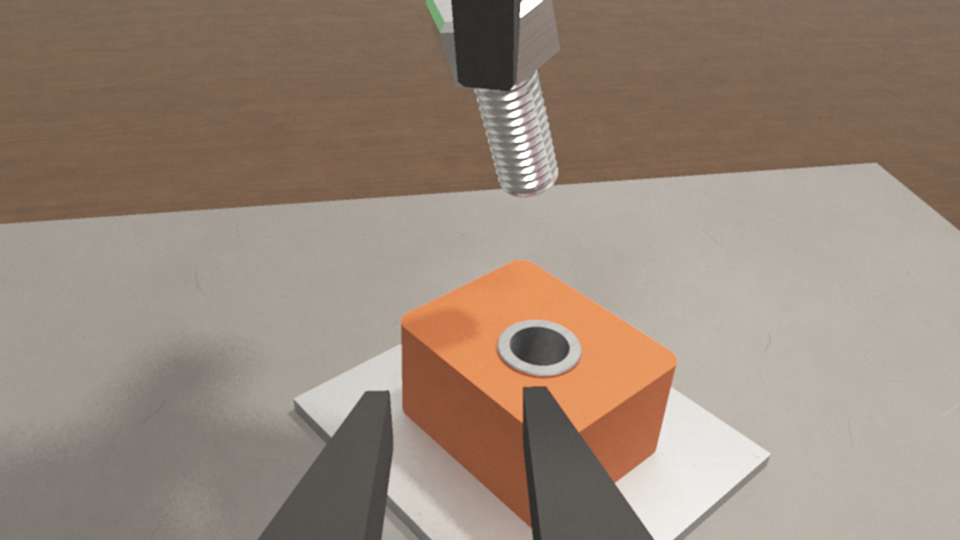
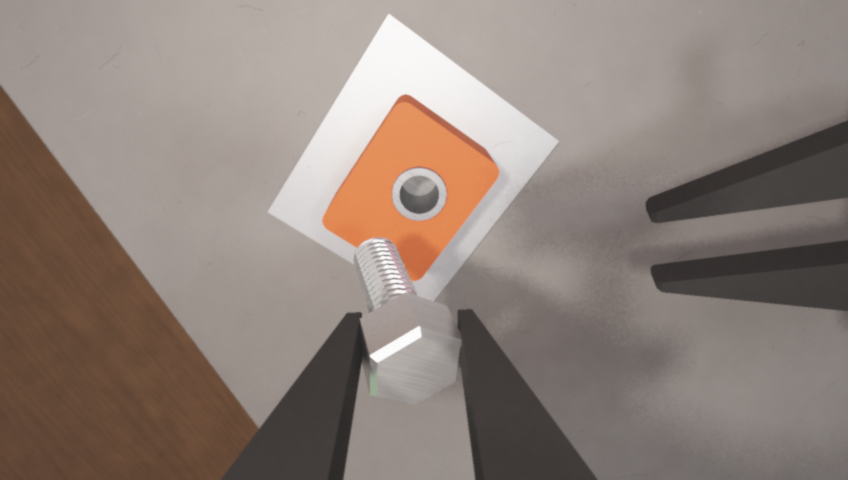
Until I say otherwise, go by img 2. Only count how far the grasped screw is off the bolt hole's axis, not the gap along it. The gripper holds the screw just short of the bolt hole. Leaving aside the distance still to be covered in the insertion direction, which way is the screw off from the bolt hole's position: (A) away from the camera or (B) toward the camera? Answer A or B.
A
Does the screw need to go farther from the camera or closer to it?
Closer to the camera, by 11 mm.
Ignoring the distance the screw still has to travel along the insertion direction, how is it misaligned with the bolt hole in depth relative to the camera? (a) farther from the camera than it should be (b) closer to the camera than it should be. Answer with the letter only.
a
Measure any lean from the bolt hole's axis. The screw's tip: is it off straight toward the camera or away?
Toward, by 10°.
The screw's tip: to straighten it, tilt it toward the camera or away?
Away, by 10°.
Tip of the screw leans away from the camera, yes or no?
No
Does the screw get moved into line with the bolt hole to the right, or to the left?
right
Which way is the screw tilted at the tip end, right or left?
Left
